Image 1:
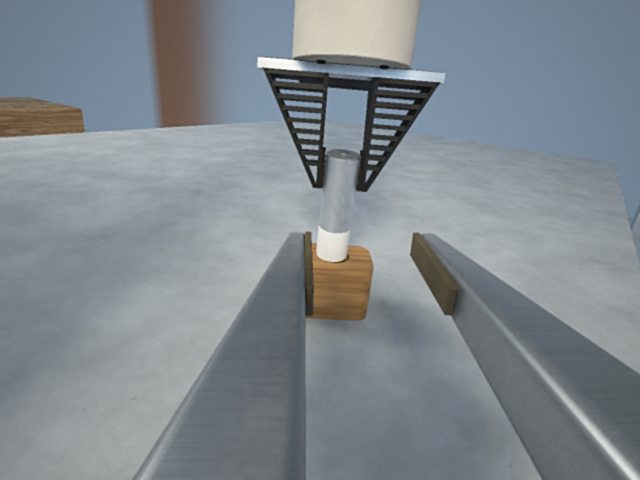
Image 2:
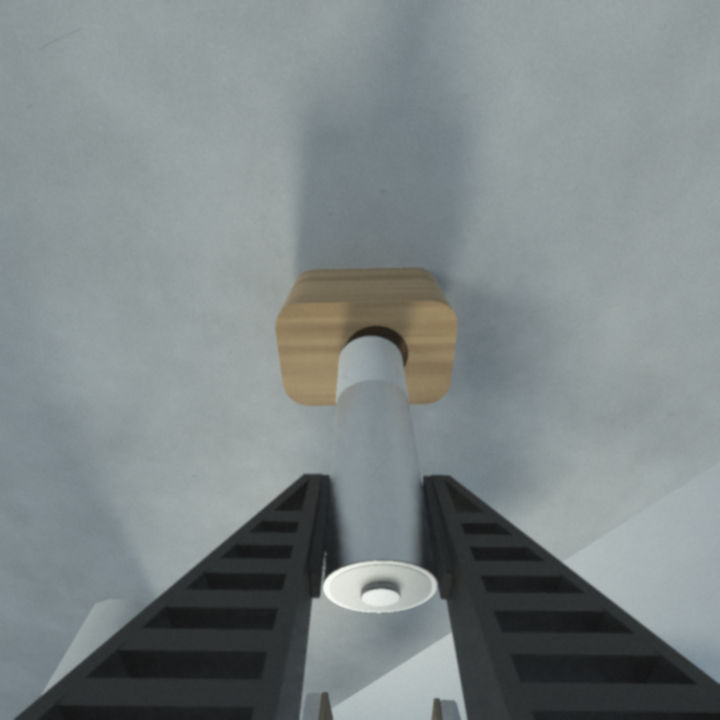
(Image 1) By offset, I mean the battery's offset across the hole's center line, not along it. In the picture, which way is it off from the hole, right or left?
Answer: left
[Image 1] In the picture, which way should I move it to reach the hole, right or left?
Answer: right
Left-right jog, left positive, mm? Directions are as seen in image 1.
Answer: -1.7 mm
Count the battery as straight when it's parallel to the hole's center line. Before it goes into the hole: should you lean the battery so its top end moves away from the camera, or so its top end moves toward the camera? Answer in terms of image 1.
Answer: away
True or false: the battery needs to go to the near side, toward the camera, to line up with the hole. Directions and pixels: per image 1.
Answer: False
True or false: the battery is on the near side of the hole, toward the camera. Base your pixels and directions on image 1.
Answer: True
